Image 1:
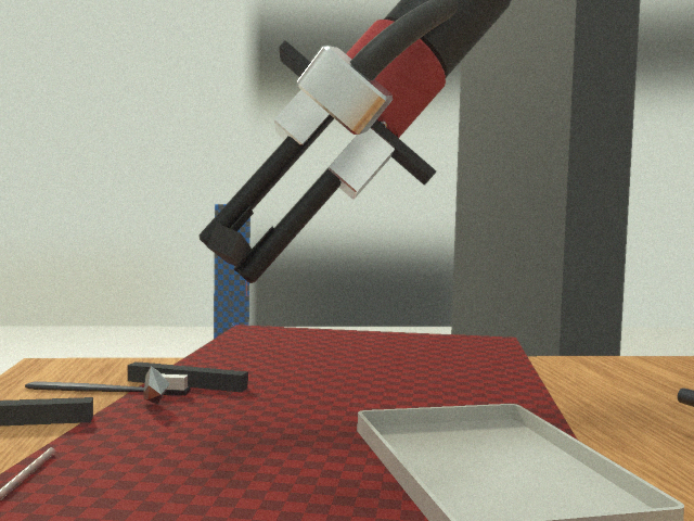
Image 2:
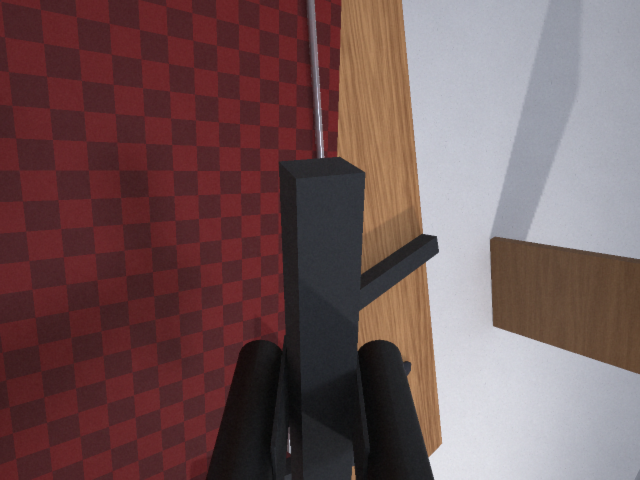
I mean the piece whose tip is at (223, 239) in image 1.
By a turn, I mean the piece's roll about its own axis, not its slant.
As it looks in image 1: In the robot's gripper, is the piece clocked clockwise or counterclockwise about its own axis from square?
counterclockwise
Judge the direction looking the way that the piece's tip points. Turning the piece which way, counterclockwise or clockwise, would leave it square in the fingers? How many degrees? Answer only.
counterclockwise, 18.4°
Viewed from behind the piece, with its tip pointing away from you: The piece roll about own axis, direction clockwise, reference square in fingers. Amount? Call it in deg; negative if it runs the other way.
18.4
